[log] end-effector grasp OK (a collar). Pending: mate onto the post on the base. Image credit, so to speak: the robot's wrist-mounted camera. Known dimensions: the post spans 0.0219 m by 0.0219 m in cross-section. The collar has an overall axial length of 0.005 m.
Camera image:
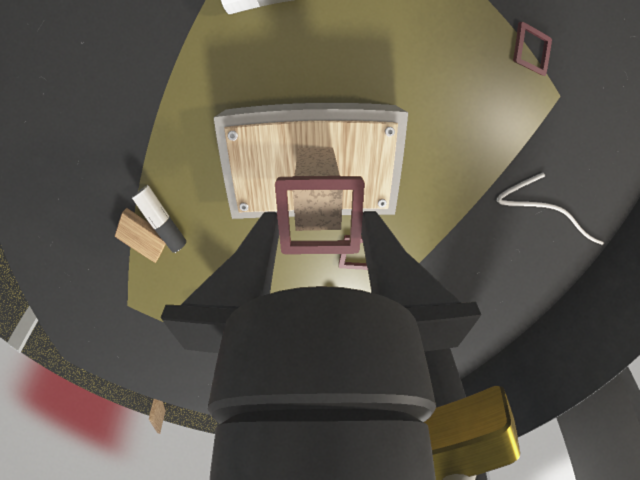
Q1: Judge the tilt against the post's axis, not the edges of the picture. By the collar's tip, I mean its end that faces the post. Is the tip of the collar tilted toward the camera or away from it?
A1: away
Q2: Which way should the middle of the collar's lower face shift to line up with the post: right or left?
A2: left
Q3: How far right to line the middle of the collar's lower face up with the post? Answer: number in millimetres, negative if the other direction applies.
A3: -0.7
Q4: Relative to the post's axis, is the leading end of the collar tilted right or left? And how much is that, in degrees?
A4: 1 degree right
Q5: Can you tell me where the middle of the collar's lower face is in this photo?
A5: (320, 214)
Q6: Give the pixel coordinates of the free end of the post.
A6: (318, 210)
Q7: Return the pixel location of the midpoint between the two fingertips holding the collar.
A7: (320, 221)
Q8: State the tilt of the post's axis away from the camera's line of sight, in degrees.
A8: 31
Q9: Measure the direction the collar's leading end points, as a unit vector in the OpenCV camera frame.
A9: [-0.01, -0.55, 0.83]
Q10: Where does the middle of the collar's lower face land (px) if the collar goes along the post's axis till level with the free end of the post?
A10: (319, 212)
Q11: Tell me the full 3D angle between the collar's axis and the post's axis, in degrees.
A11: 4
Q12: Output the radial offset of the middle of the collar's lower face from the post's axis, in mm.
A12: 1.2
